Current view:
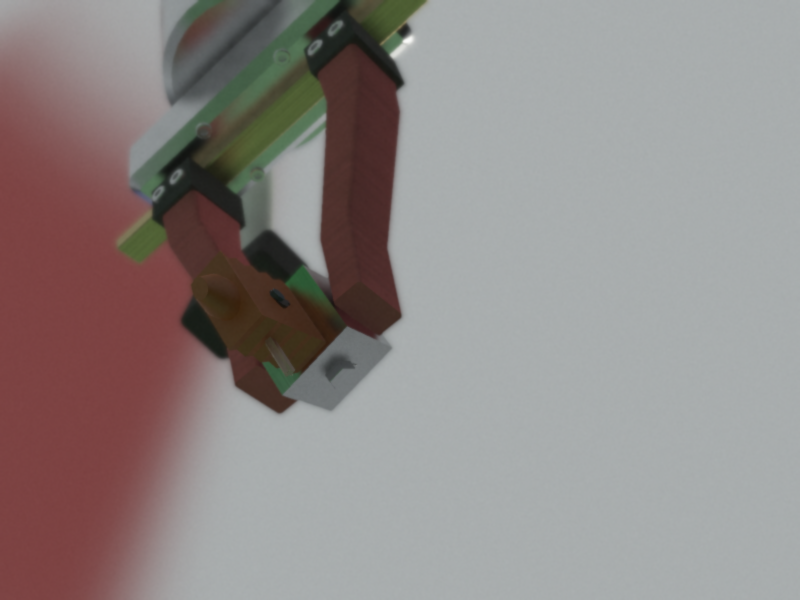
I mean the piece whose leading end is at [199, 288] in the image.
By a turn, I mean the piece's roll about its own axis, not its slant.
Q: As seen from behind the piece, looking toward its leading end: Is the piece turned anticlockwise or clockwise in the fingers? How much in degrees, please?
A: Clockwise, 9°

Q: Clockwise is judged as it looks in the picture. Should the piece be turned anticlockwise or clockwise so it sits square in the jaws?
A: Clockwise

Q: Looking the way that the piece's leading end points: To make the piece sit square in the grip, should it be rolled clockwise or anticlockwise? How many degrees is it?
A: Anticlockwise, 9°

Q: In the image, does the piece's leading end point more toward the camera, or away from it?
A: Toward

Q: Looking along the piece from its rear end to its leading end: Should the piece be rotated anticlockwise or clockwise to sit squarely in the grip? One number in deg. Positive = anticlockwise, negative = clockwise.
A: 9
